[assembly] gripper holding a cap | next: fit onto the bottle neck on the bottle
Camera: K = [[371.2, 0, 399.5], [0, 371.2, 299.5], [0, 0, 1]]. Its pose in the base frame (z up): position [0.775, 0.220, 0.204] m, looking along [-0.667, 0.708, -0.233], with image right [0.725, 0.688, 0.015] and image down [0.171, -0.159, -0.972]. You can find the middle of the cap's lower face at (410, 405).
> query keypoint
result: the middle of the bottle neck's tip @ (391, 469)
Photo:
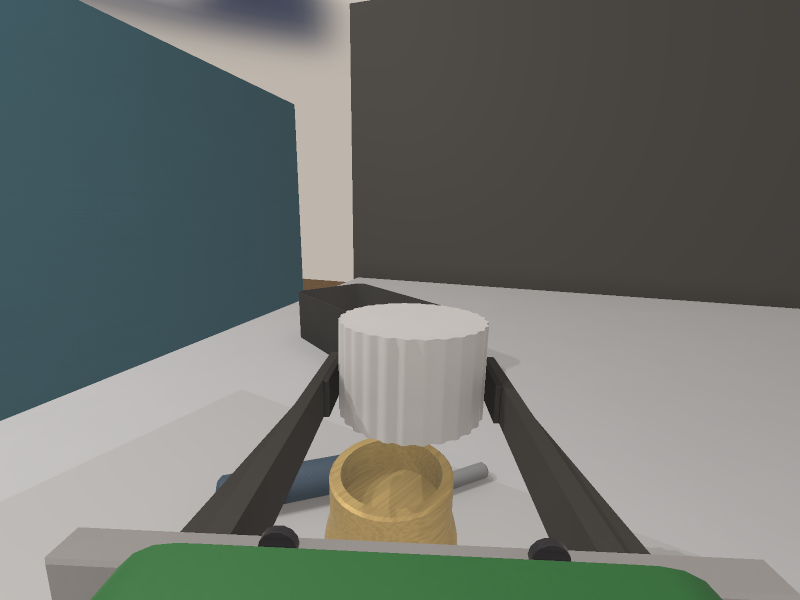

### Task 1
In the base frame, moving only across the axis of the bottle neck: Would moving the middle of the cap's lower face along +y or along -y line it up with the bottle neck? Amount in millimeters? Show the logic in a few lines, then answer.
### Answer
Move right ≈ -6.3 mm, along [0.73, 0.68, 0.00]
Move to the far side ≈ -5.5 mm, along [-0.68, 0.73, 0.00]
y: -6.3 × 0.68 + -5.5 × 0.73 = -8.3 mm
Final answer: -y, 8.3 mm
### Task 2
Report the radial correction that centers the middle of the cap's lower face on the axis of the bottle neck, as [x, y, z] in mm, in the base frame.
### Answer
[-0.9, -8.3, 0.0]
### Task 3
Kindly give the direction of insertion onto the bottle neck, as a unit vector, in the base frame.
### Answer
[0.00, 0.00, -1.00]
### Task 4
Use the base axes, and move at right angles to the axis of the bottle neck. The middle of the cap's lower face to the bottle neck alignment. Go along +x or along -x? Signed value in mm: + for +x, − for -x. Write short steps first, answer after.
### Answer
Move right ≈ -6.3 mm, along [0.73, 0.68, 0.00]
Move to the far side ≈ -5.5 mm, along [-0.68, 0.73, 0.00]
x: -6.3 × 0.73 + -5.5 × -0.68 = -0.9 mm
Final answer: -0.9
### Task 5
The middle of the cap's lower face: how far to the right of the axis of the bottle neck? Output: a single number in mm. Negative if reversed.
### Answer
6.3
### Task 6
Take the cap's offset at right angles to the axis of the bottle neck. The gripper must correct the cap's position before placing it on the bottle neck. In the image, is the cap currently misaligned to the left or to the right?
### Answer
To the right
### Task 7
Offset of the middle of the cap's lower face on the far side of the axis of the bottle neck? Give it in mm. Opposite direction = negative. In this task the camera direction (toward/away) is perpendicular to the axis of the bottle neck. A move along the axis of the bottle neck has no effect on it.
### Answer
5.5
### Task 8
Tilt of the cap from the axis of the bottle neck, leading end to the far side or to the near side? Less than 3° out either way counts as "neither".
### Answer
neither
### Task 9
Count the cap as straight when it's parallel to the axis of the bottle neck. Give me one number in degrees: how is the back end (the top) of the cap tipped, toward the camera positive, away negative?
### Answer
-2°
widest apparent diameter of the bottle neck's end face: 120 px
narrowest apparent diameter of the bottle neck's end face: 82 px
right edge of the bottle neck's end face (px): (450, 471)
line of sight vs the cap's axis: 63°
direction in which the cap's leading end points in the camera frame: [-0.02, 0.98, 0.19]
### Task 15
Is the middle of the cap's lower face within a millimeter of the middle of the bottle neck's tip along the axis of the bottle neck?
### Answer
no
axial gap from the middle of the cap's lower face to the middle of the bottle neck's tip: 22.2 mm
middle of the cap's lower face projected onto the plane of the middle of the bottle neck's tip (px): (409, 460)
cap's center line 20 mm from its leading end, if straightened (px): (411, 352)
